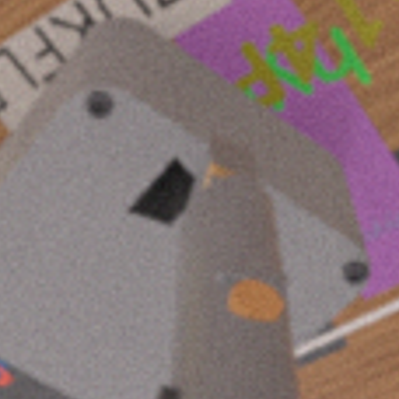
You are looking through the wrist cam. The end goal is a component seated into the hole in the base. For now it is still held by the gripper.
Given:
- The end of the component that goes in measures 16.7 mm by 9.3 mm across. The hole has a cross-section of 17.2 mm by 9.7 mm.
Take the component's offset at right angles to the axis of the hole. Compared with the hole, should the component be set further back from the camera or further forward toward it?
Further back

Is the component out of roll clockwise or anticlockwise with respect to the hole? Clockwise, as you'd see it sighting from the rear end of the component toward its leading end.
anticlockwise

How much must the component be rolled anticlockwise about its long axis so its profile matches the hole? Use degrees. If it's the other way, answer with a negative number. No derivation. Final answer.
-23

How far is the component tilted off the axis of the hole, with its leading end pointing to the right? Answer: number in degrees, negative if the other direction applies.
0

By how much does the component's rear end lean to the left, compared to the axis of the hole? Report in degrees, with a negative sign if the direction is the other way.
0
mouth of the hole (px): [169, 196]
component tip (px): [222, 164]
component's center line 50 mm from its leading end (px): [231, 363]
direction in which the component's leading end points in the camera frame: [0.02, -0.45, 0.90]
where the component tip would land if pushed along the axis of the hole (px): [222, 144]
